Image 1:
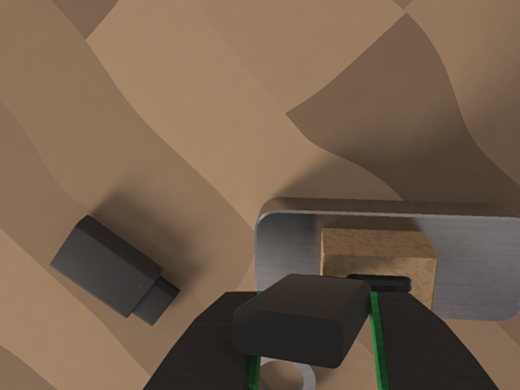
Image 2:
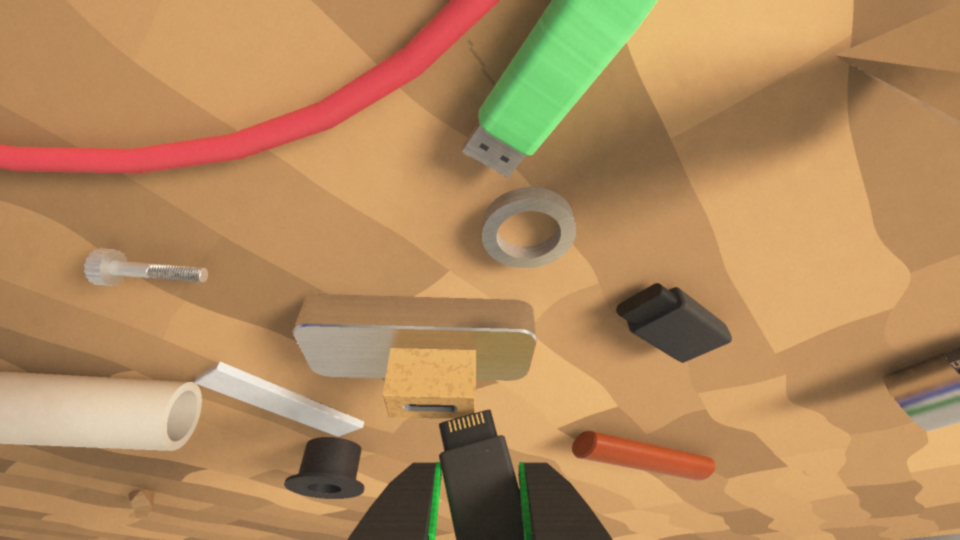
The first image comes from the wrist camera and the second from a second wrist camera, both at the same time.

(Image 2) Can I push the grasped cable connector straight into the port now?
Not yet. Swing the grasped cable connector's back end 16 deg left and 14 deg to the near side, pivoting on its tip. Turn it 3 deg clockwise, as seen from its back end. Shift the grasped cable connector 12.4 mm left. Then slide it straight in.
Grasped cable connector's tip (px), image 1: (334, 286)
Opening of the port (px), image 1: (377, 284)
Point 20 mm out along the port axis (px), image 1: (388, 323)
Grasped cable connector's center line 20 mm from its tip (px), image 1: (316, 304)
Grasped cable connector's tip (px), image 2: (464, 416)
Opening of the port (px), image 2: (430, 408)
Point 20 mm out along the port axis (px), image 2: (425, 467)
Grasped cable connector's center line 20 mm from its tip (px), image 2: (479, 477)
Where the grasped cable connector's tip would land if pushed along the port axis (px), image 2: (465, 409)
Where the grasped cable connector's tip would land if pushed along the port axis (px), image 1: (334, 281)

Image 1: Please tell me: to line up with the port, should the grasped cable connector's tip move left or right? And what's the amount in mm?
12.0 mm right

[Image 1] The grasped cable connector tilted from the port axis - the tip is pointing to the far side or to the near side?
Far side

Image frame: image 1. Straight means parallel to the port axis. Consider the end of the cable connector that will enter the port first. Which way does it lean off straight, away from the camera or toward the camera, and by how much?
Away from the camera, 18°
